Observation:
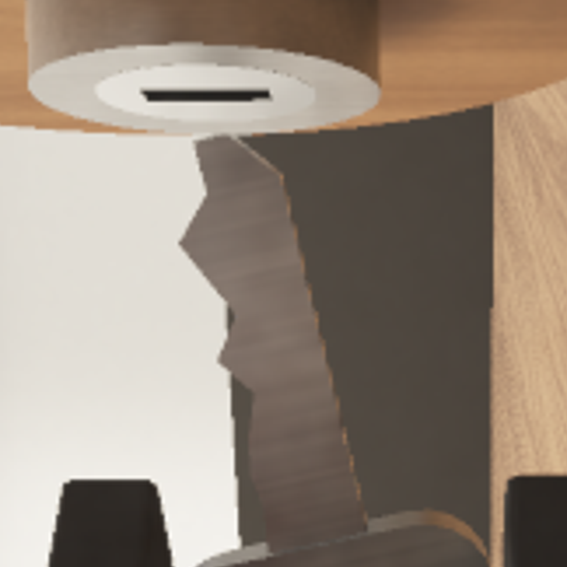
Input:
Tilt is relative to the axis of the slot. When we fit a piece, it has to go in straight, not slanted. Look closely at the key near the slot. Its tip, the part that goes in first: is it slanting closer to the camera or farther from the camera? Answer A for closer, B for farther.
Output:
A
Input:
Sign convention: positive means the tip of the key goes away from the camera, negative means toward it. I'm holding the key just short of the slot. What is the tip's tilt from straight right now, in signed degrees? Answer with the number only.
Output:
-16
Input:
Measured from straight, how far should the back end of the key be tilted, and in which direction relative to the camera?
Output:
16°, toward the camera
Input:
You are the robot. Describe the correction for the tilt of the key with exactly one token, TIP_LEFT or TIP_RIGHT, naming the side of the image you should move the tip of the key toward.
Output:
TIP_RIGHT
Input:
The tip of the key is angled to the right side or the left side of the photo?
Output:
It is angled to the left side.
